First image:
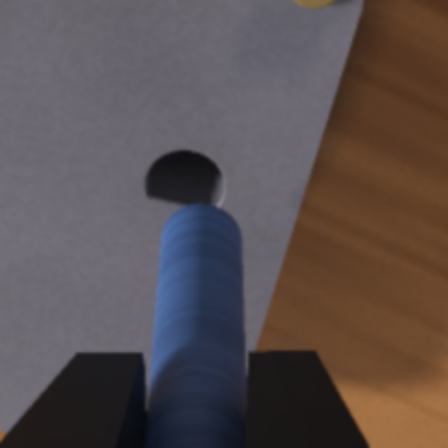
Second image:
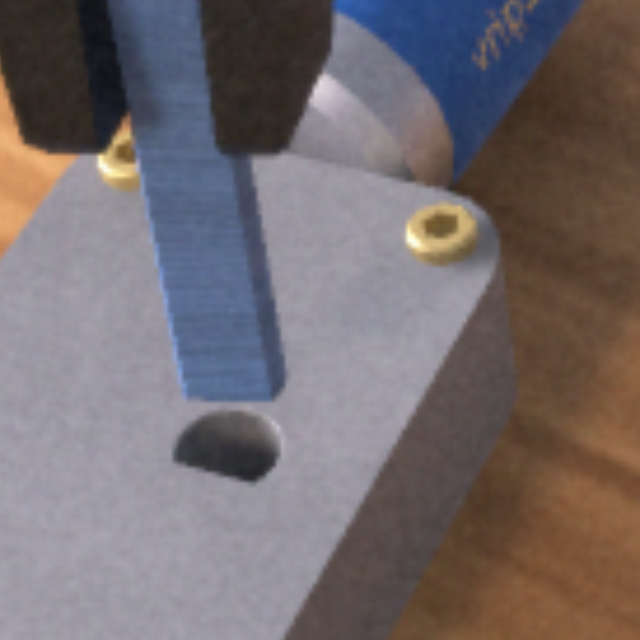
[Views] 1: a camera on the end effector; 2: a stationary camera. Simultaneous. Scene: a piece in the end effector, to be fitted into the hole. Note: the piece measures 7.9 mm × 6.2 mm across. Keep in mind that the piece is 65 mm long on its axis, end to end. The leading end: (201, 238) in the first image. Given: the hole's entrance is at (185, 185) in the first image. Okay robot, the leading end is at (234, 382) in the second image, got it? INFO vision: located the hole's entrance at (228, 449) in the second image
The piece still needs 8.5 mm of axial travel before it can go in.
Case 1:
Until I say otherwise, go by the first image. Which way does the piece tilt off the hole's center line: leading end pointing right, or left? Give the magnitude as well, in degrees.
0°
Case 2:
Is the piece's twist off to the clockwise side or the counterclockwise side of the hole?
counterclockwise
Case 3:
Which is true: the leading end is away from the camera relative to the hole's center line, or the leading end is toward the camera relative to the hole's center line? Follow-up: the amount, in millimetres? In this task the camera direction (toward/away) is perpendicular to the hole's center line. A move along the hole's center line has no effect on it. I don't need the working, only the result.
0.5 mm away
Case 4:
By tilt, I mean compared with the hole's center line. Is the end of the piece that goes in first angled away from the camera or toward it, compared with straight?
away
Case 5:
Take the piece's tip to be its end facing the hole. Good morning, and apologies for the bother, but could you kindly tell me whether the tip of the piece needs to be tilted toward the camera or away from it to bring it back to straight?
Toward
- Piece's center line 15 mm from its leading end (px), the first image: (199, 332)
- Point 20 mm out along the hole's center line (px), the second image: (188, 269)
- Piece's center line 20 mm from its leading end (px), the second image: (198, 186)
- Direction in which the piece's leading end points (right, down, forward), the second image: [0.02, 0.73, 0.68]
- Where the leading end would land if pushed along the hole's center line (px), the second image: (250, 456)
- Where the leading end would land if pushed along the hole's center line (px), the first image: (203, 190)
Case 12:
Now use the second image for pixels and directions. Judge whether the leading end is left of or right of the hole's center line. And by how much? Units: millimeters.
1.5 mm right
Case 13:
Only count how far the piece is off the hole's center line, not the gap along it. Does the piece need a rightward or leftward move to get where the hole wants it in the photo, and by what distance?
Leftward, 1.5 mm
